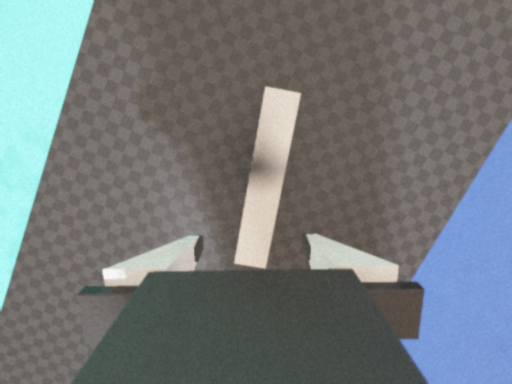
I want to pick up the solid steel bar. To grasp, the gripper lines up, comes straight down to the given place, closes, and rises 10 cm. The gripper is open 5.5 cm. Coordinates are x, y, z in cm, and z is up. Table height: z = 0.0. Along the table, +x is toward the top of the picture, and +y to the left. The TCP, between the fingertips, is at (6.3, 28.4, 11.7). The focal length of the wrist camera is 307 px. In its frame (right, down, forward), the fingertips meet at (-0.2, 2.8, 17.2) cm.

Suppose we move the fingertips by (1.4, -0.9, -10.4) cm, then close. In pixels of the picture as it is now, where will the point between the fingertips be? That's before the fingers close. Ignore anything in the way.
(263, 181)

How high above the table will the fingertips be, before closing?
1.3 cm

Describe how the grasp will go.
It's held firmly, and lifts cleanly.

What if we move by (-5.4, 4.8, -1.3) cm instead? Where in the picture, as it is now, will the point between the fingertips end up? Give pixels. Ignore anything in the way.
(178, 313)

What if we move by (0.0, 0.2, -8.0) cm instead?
(250, 203)
